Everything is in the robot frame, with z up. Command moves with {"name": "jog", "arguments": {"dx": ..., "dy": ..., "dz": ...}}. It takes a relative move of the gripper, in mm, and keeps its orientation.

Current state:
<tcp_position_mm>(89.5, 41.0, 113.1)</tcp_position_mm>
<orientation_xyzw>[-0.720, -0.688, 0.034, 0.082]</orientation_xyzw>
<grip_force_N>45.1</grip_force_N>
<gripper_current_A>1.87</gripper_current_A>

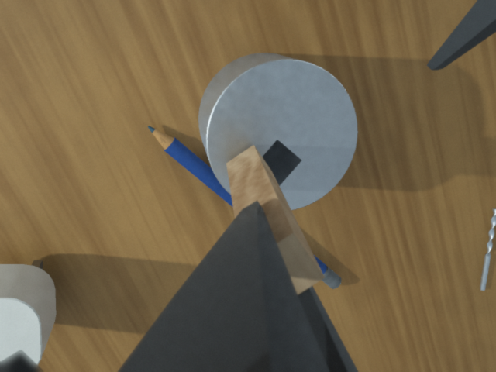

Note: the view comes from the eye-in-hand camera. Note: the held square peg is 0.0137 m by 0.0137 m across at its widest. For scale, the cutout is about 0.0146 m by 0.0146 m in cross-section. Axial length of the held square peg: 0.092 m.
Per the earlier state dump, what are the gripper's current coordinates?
(89.5, 41.0, 113.1)

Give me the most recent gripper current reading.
1.87 A

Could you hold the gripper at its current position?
{"name": "jog", "arguments": {"dx": 0.0, "dy": 0.0, "dz": 0.0}}
